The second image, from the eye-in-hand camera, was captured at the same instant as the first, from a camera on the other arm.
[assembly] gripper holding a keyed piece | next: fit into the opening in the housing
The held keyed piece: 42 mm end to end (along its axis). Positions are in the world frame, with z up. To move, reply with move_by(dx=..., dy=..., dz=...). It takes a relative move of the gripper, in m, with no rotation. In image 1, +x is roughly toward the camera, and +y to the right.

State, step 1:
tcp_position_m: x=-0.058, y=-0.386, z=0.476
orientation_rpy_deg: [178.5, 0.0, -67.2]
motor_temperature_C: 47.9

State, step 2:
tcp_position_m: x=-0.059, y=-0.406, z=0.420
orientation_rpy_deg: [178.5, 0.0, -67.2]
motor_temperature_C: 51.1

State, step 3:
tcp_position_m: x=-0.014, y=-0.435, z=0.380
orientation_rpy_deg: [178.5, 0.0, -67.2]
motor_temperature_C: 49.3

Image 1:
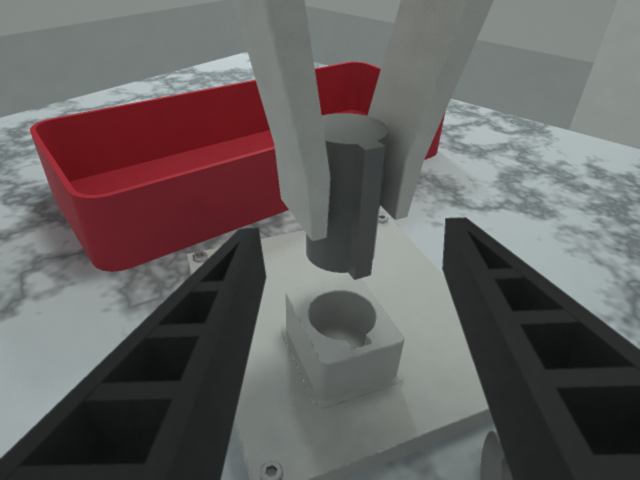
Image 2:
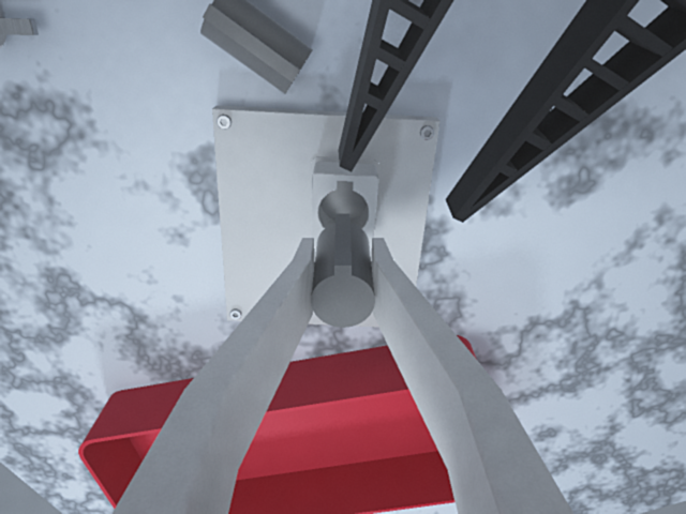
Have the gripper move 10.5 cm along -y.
move_by(dx=0.000, dy=-0.105, dz=0.000)
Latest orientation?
[178.5, 0.0, -67.2]
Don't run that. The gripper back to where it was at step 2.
move_by(dx=-0.045, dy=0.029, dz=0.040)
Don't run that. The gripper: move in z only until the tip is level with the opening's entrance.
move_by(dx=0.000, dy=0.000, dz=-0.024)
